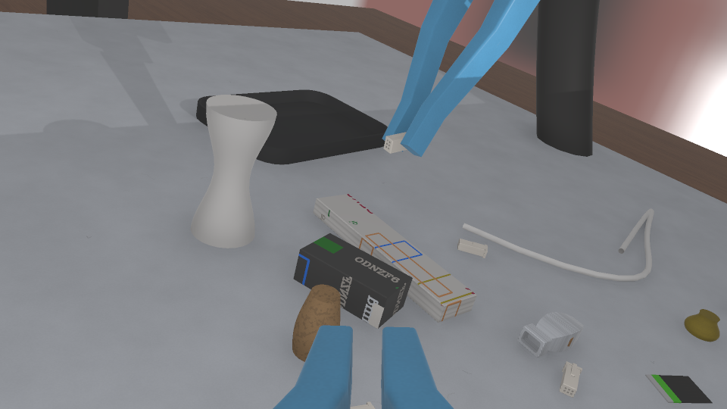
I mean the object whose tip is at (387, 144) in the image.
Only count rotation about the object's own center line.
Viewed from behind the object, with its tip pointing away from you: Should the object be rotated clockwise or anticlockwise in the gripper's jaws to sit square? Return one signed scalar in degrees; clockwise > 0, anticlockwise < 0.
+17
